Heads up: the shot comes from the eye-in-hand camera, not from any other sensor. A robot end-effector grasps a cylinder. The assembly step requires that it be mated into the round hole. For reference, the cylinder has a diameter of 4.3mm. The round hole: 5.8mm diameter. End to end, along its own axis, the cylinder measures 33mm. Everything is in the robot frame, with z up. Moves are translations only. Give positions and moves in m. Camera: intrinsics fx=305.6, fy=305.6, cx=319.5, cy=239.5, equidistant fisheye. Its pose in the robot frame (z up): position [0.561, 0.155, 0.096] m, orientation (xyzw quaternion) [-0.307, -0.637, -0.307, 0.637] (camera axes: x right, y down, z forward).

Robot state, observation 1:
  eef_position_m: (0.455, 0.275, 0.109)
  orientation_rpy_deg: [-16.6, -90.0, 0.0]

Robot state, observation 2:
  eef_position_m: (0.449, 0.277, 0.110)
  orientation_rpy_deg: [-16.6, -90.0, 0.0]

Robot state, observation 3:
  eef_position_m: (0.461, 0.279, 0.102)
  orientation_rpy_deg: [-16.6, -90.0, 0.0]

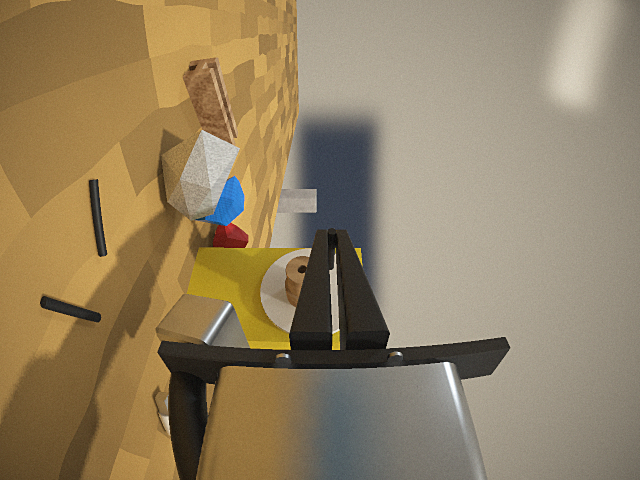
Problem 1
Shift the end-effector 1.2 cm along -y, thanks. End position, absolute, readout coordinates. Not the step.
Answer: (0.461, 0.267, 0.102)
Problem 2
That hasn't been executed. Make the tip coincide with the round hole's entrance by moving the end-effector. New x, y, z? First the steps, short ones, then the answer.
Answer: Now at (0.461, 0.279, 0.102)
Move by (0.001, 0.001, -0.016)
x: 0.461 + 0.001 = 0.462
y: 0.279 + 0.001 = 0.280
z: 0.102 - 0.016 = 0.086
Answer: (0.462, 0.280, 0.086)
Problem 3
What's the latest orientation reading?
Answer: [-16.6, -90.0, 0.0]
